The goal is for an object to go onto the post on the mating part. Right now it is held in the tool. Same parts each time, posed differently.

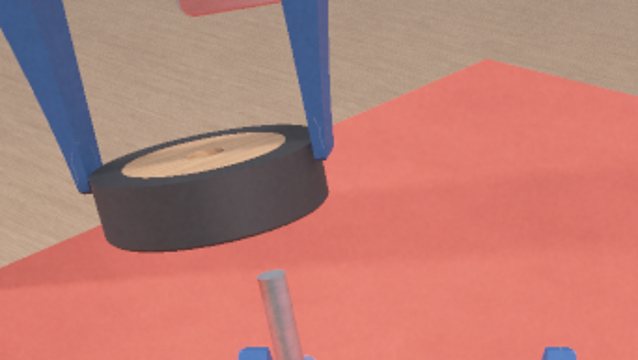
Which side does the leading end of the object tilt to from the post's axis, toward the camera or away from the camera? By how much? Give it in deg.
0.0°
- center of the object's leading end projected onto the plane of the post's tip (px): [236, 289]
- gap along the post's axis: 18 mm

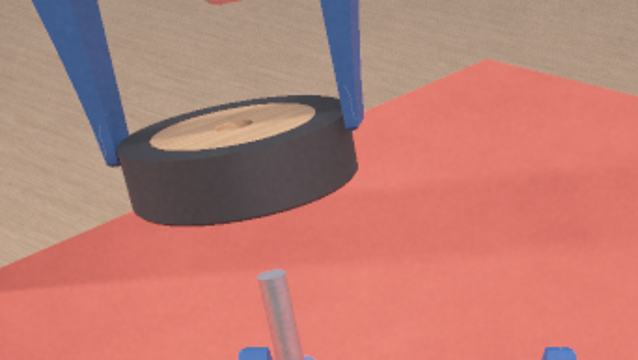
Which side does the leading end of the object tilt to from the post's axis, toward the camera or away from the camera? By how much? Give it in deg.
away, 2.5°
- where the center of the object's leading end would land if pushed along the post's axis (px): [268, 284]
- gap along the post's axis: 23 mm

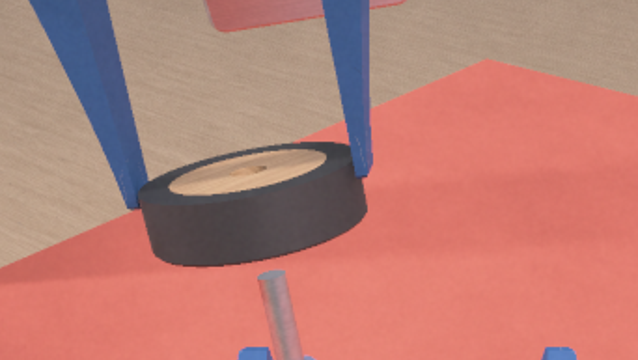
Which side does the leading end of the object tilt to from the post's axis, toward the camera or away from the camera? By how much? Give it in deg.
0.0°
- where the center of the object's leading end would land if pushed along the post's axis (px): [271, 274]
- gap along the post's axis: 11 mm

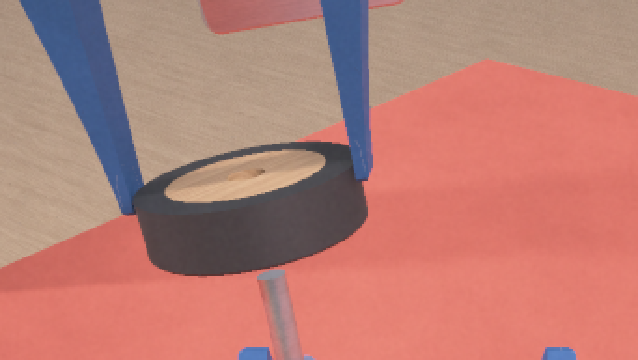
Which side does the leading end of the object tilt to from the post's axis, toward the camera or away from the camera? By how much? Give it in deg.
away, 2.1°
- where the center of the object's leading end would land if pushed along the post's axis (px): [270, 281]
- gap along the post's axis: 12 mm

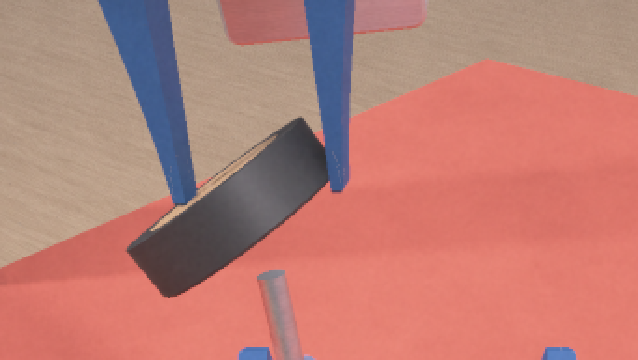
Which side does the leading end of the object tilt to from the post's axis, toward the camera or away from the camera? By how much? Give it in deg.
toward, 8.1°
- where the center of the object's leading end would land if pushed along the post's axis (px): [261, 276]
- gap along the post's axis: 11 mm

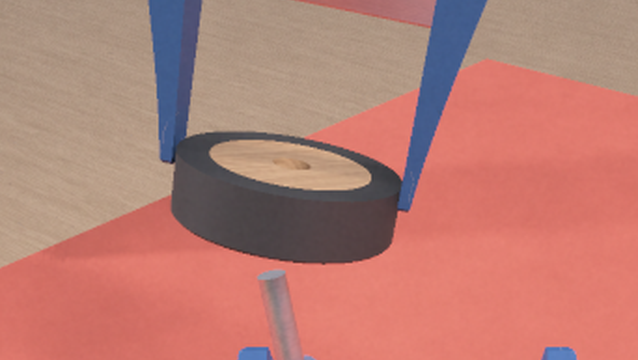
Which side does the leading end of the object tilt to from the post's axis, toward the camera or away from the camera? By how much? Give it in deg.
away, 4.7°
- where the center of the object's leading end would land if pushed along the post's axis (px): [294, 276]
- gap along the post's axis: 13 mm

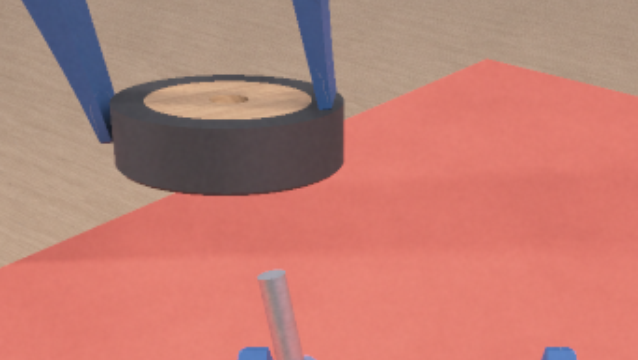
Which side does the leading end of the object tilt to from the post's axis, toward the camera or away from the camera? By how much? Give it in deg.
away, 5.0°
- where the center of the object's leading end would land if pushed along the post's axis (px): [258, 279]
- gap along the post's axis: 29 mm

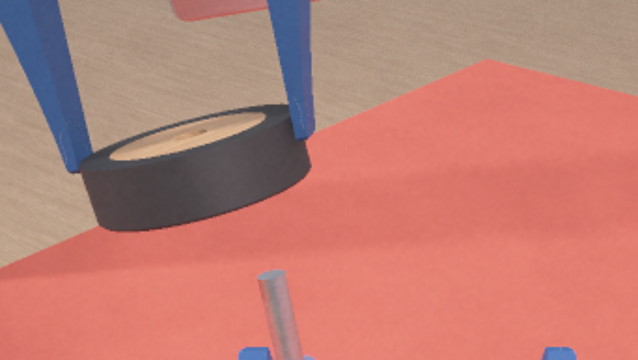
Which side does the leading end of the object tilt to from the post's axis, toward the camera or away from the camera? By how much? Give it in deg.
toward, 1.1°
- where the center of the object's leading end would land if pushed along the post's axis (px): [226, 279]
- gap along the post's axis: 21 mm
